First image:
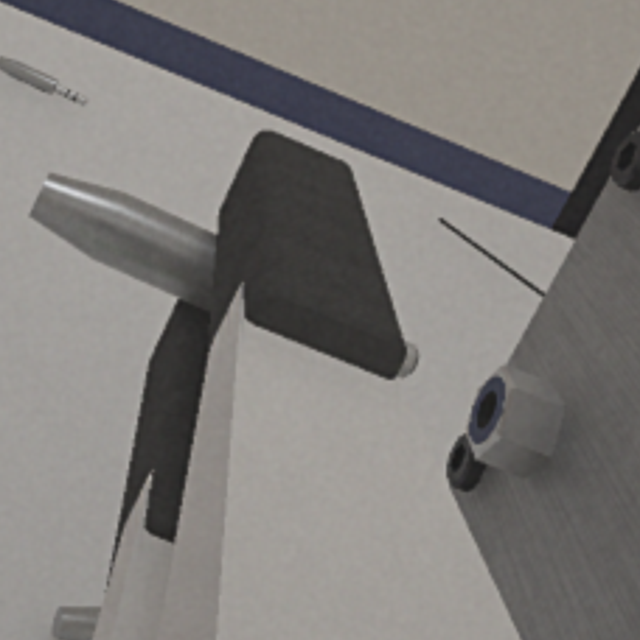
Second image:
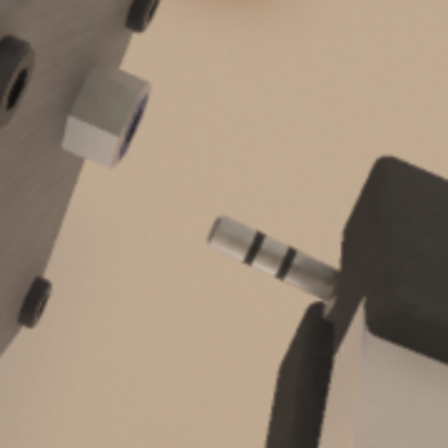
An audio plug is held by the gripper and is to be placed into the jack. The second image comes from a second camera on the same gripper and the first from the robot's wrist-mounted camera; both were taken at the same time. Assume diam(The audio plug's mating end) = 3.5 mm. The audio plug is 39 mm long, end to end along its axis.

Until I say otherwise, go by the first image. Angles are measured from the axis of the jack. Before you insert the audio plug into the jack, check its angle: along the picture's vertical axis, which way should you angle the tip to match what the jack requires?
Up
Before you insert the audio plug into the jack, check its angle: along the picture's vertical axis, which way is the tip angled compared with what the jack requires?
Down
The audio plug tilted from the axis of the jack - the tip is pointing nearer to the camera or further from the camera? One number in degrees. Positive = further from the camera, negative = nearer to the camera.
1.5
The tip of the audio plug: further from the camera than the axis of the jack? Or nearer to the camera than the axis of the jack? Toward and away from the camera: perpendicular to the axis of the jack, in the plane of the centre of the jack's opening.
Nearer
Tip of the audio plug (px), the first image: (412, 363)
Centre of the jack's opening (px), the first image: (487, 409)
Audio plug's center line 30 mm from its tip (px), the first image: (129, 235)
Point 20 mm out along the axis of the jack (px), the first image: (312, 339)
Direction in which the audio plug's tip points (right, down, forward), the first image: [0.89, 0.43, 0.13]
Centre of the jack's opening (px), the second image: (133, 126)
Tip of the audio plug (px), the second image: (211, 228)
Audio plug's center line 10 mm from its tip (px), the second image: (301, 270)
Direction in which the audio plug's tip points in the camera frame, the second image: [-0.89, -0.44, -0.10]
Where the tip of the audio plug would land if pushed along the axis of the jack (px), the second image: (103, 181)
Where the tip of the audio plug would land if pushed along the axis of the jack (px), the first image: (522, 408)
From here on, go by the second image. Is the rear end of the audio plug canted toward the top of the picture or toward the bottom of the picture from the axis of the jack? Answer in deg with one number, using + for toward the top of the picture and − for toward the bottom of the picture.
-2.6
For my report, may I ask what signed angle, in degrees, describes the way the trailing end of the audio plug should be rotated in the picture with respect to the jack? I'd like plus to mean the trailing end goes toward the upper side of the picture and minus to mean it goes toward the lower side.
+2.6°
